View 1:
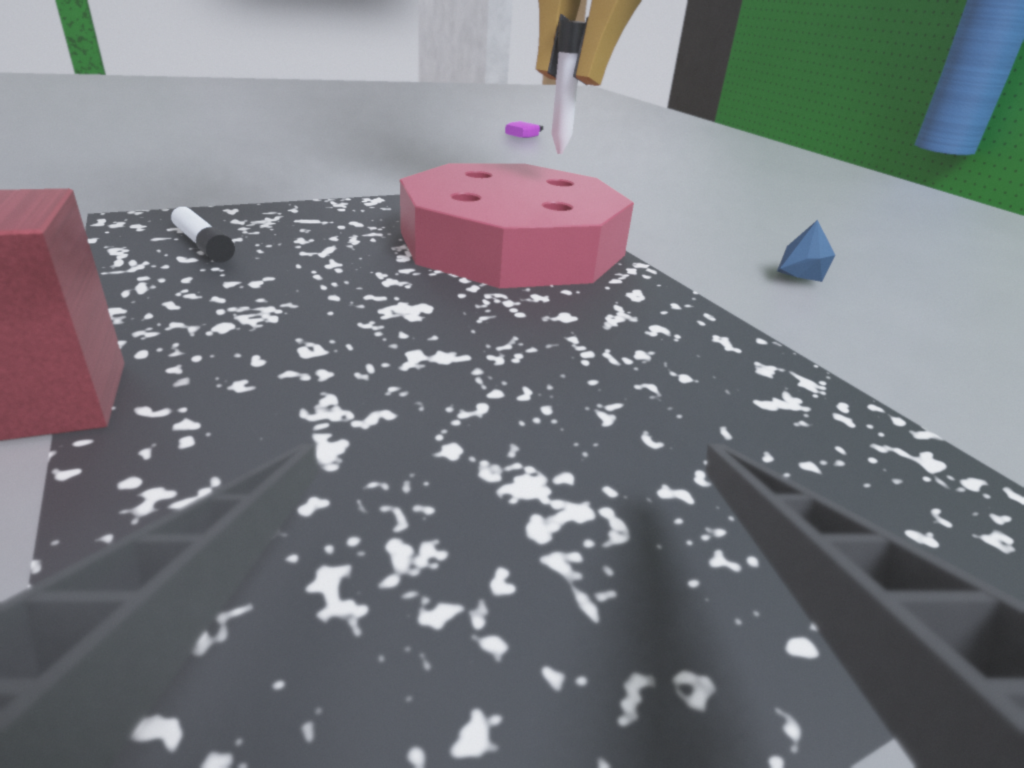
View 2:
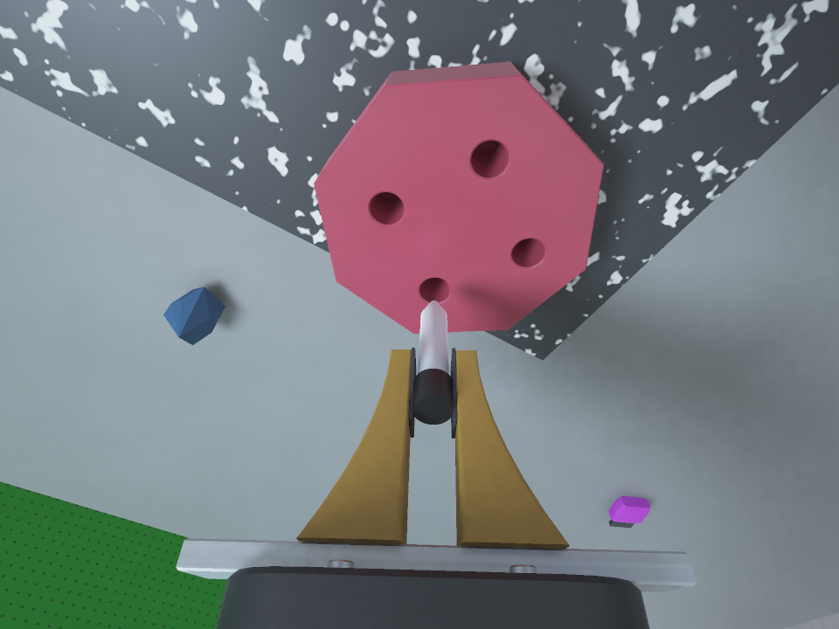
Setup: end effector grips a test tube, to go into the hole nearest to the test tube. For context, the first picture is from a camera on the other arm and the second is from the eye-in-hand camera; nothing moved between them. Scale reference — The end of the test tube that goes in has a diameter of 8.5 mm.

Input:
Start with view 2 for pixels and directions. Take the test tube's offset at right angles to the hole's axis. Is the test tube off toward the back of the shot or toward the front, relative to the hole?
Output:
Toward the front
